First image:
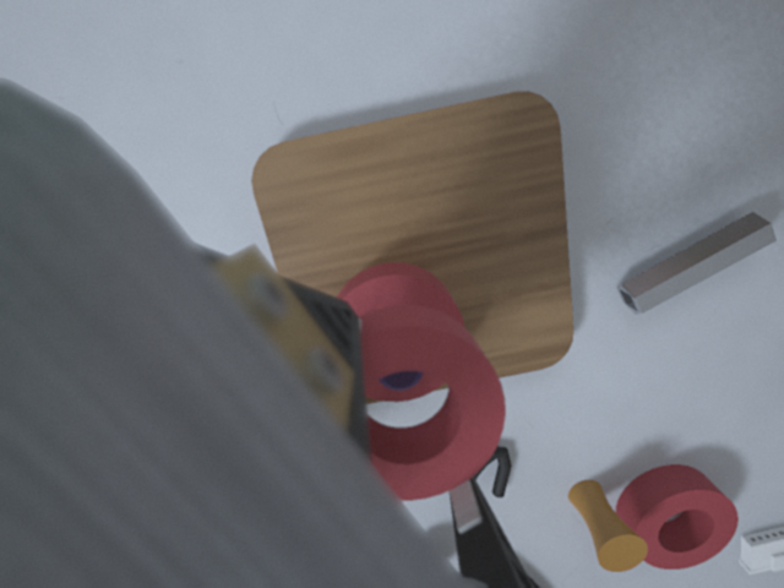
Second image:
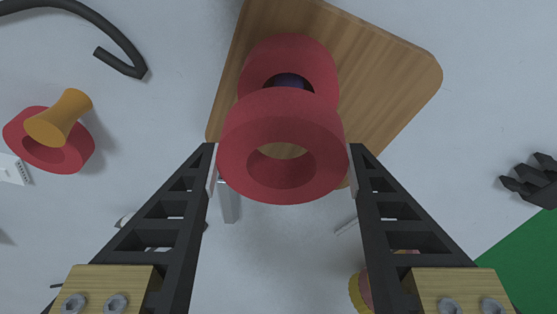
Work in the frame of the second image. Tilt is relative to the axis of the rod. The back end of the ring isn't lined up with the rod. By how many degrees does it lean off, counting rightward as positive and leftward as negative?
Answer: +2°
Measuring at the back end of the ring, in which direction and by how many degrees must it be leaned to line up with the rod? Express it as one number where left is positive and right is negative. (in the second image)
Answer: +2°
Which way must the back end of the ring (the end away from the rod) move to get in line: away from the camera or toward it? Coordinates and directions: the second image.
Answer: Toward it
